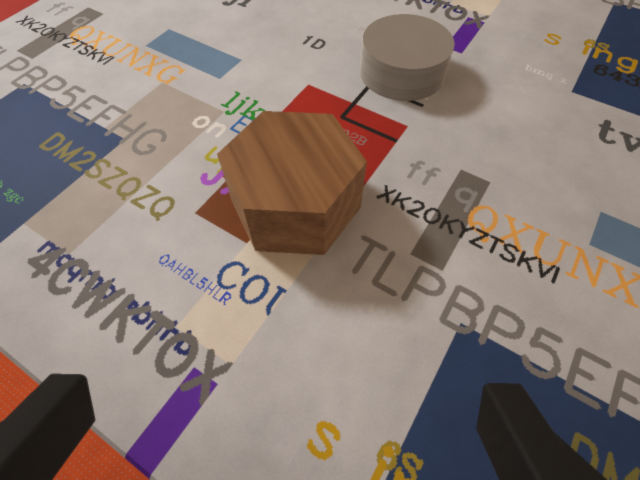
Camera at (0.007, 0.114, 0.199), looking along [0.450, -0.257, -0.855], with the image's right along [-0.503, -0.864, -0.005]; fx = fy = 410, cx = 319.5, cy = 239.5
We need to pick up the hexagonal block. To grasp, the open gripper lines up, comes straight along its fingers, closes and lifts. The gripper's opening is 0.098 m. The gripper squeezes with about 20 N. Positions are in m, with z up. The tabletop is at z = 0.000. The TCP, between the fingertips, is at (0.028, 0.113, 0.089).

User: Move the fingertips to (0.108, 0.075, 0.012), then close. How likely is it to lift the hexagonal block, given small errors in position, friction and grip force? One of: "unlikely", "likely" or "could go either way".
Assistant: unlikely
